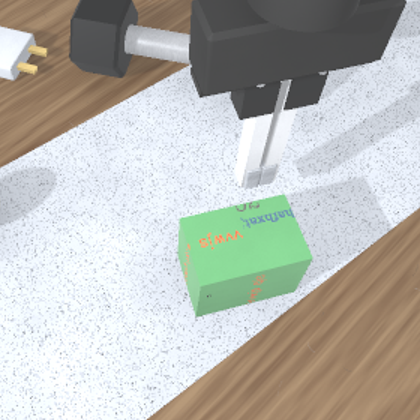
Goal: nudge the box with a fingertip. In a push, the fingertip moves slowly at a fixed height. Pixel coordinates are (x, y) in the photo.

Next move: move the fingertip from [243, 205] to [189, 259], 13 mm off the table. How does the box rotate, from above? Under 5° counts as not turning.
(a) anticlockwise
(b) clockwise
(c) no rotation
a
